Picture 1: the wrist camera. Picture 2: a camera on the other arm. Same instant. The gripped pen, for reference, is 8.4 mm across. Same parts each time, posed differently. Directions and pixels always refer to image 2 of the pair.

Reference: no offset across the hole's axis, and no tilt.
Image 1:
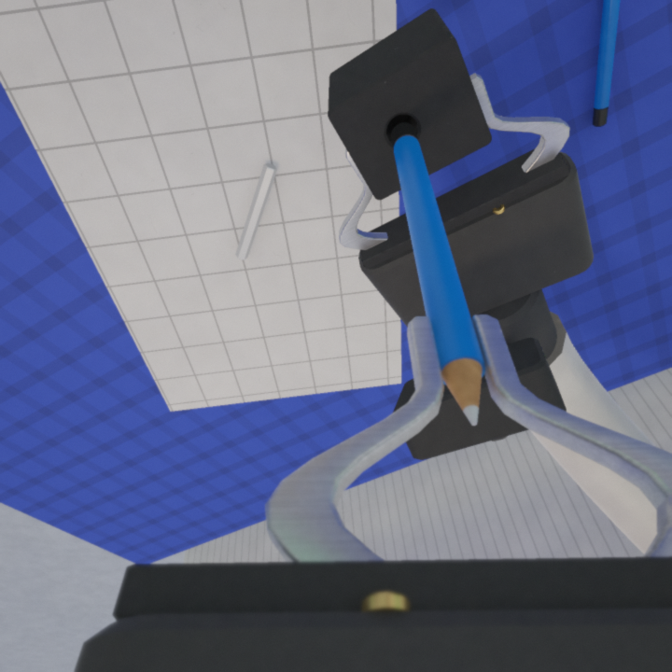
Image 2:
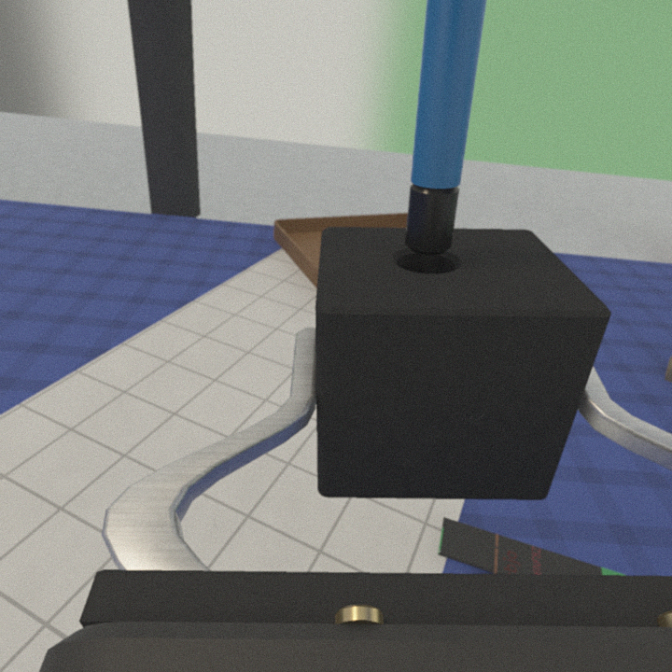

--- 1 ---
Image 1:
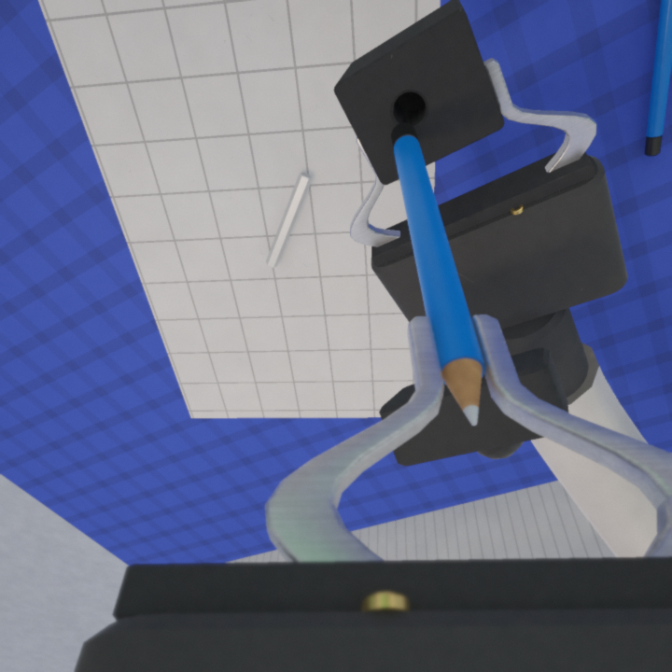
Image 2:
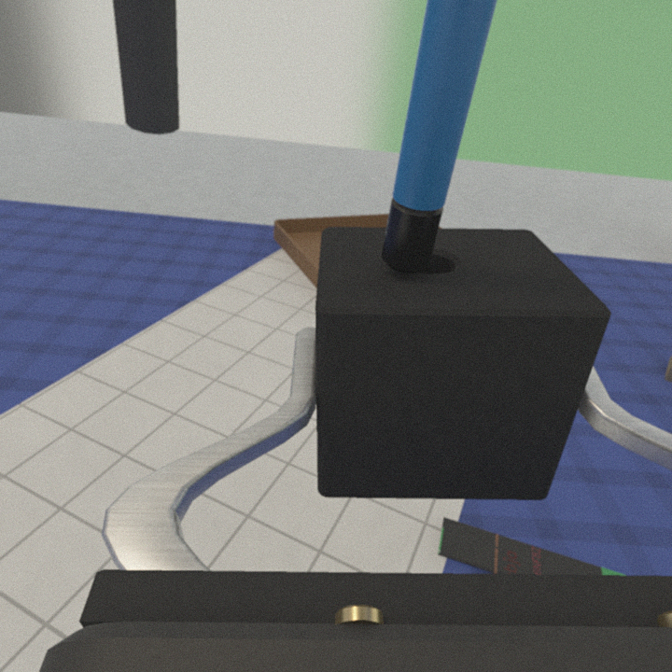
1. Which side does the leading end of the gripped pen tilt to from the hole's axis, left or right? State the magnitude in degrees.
Left, 6°
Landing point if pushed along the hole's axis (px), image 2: (403, 271)

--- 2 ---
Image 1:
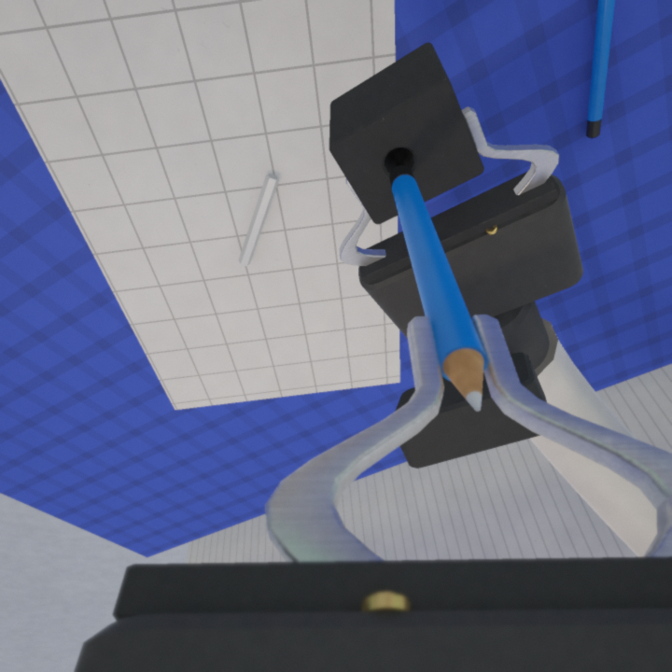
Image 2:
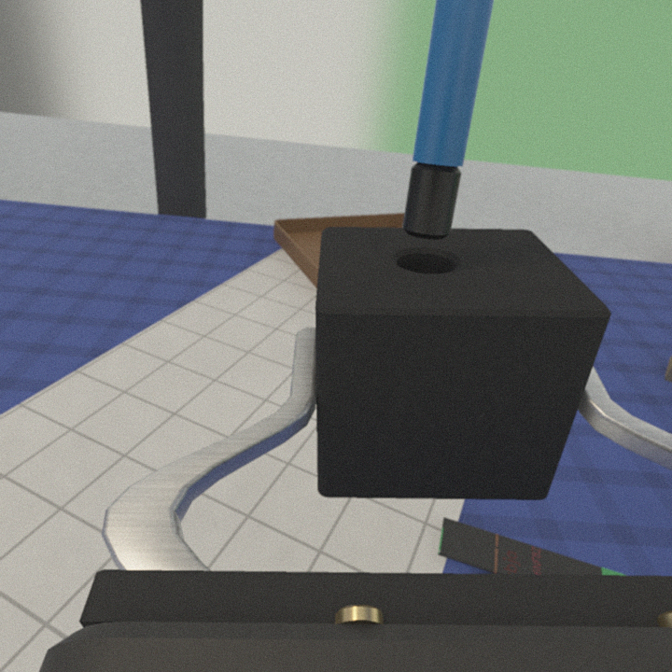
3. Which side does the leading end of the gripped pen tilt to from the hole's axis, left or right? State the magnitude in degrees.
Left, 3°
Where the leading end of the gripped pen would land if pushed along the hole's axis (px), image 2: (422, 264)

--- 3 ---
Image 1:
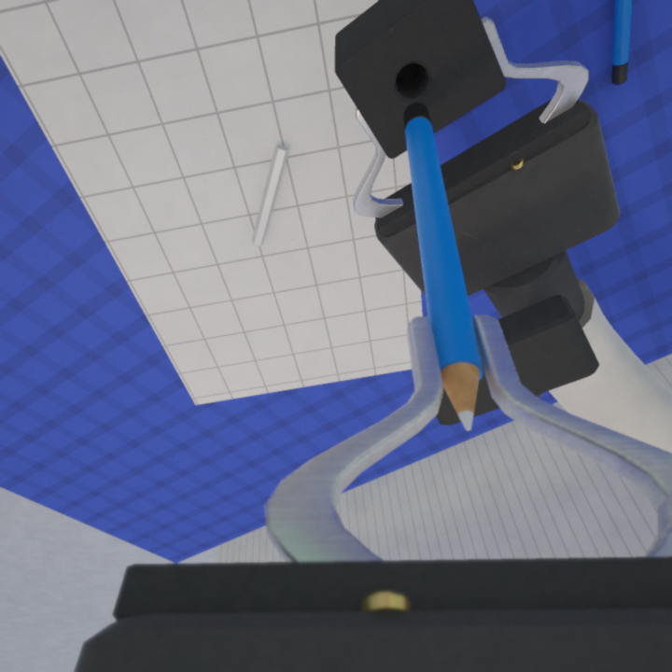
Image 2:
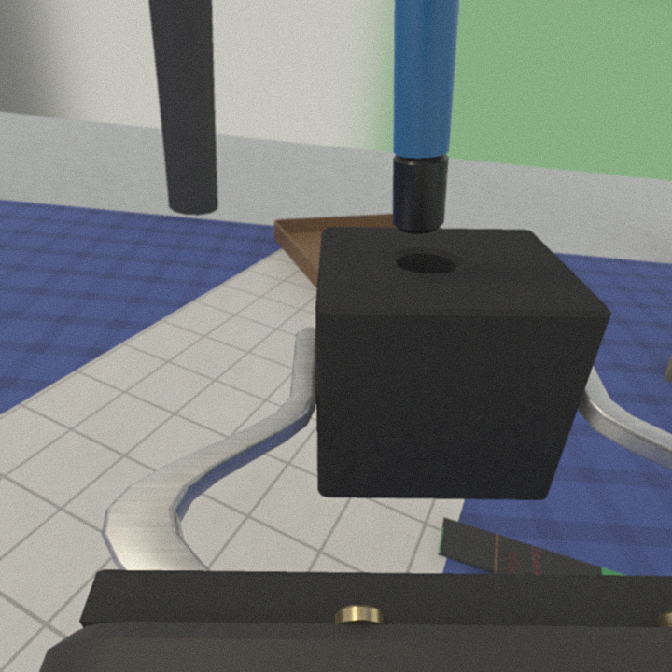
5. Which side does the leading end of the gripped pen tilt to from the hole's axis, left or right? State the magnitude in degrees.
Right, 3°
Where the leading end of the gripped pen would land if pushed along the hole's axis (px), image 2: (413, 274)

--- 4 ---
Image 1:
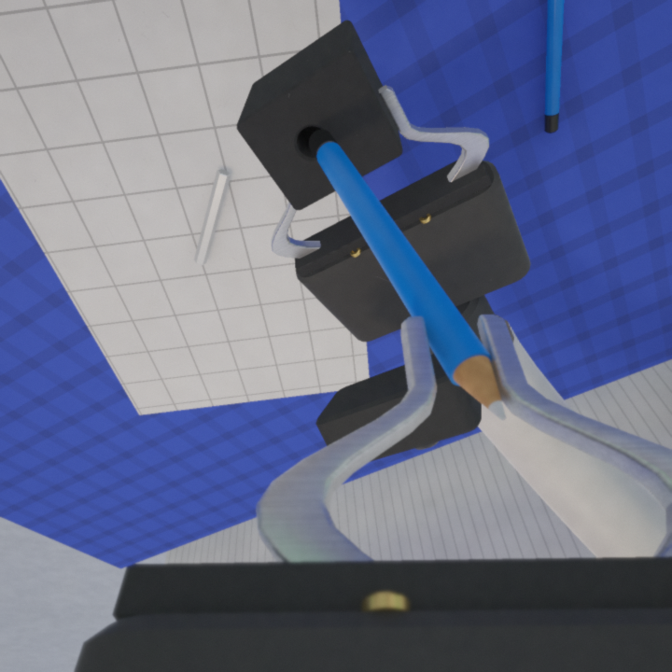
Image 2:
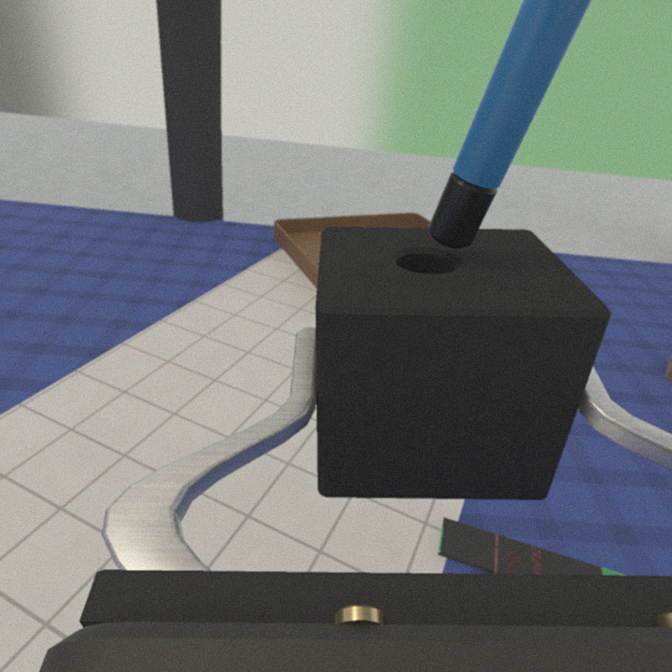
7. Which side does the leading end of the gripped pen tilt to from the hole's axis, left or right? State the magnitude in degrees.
Left, 15°
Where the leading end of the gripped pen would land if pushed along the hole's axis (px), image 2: (445, 258)

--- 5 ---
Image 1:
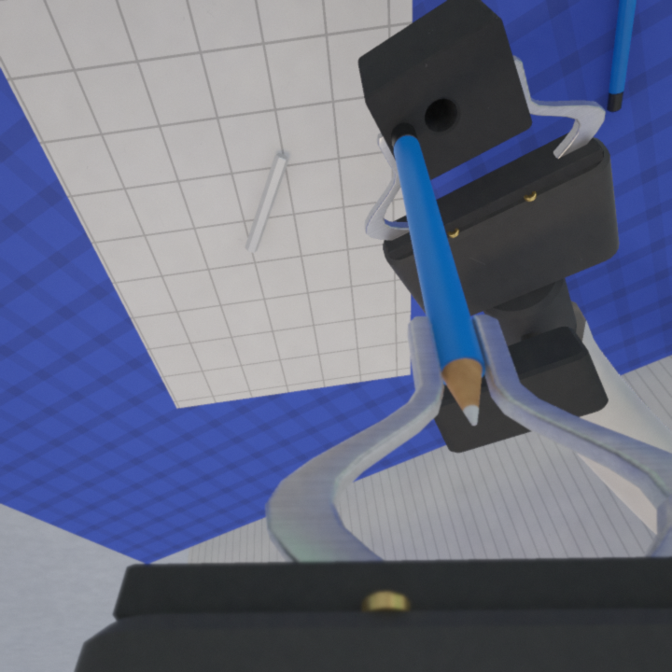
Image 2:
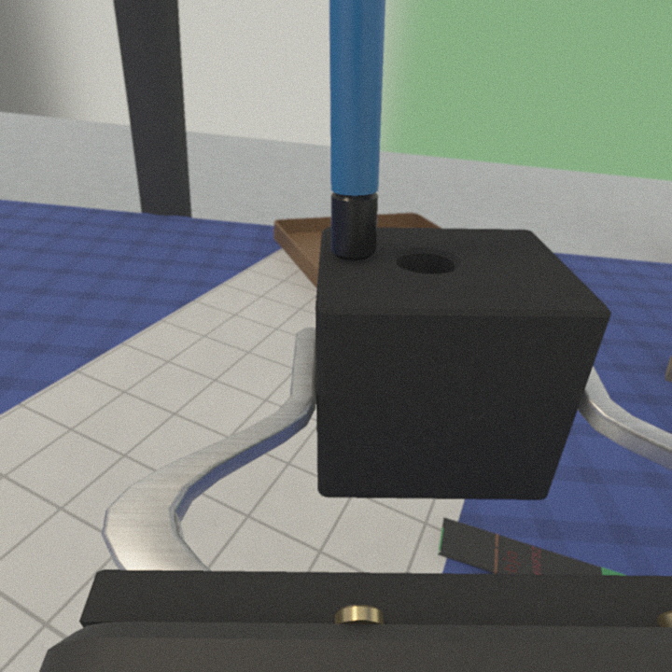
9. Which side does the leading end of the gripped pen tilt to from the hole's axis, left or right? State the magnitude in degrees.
Right, 1°
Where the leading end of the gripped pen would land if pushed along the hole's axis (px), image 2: (353, 255)
